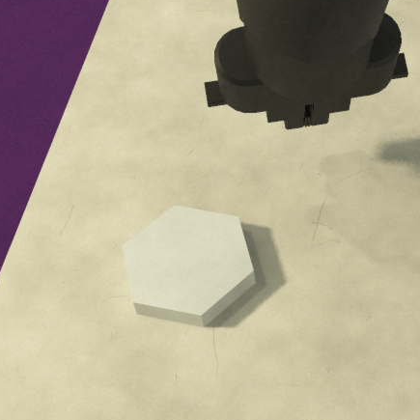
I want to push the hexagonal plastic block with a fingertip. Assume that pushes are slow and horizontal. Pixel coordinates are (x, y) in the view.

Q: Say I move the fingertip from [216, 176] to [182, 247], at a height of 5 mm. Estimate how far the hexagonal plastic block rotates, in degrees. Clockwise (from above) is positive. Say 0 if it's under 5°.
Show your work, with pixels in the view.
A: In the view, it goes mostly down.
The center of mass is at [188, 264].
The push's line passes left of the center of mass.
Pushing down, left of the center of mass, turns it counterclockwise.
Answer: -25
